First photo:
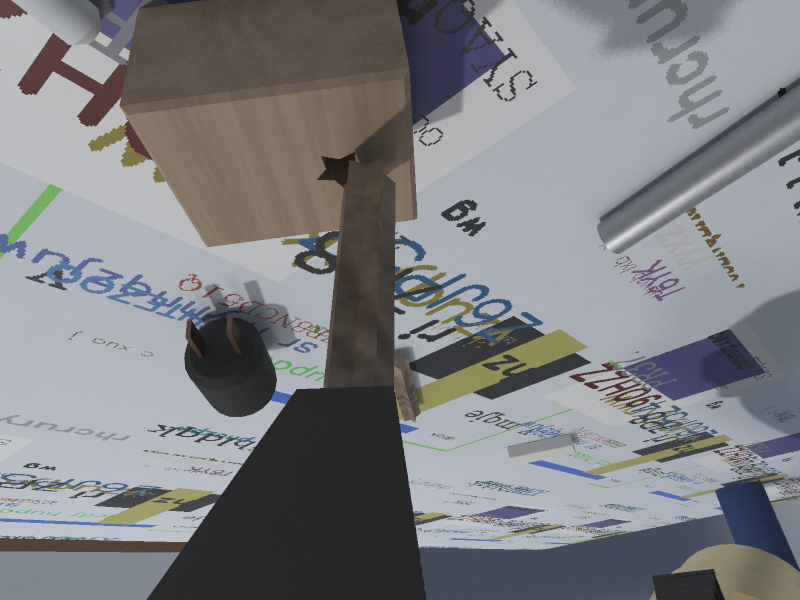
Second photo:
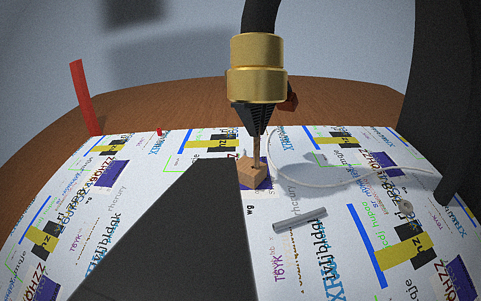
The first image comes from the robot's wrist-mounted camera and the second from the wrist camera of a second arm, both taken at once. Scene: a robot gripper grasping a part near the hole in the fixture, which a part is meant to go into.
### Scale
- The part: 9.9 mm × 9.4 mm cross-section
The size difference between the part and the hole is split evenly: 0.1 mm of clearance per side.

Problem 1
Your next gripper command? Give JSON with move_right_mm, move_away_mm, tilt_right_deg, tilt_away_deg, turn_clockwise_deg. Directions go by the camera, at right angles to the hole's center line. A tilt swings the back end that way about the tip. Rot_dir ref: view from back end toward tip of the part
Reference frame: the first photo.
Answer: {"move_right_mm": -4.9, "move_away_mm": 0.6, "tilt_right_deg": 7, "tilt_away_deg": 10, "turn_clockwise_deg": 0}
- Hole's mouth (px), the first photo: x=341, y=170
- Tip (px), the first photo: x=368, y=177
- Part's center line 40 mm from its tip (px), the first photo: x=358, y=353
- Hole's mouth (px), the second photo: x=253, y=167
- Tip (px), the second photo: x=256, y=166
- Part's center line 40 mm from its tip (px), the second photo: x=256, y=142
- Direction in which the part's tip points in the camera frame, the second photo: [0.01, 0.93, 0.36]
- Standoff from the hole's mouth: 3.0 mm
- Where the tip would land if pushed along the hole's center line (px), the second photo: x=256, y=168
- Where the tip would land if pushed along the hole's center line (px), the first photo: x=367, y=165
